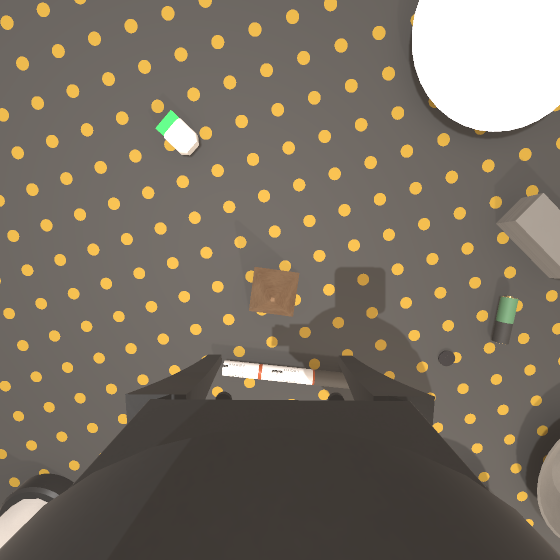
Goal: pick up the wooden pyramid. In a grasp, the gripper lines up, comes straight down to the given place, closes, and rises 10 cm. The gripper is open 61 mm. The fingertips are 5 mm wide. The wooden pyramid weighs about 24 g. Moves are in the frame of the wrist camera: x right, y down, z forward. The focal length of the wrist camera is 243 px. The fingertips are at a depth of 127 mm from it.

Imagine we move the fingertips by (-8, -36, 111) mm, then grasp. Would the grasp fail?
Yes.

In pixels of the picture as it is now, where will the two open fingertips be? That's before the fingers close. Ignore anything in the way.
(240, 284) and (303, 285)

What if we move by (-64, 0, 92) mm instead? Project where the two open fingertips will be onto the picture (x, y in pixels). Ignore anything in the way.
(175, 325) and (243, 325)

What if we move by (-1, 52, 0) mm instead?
(220, 458) and (337, 459)
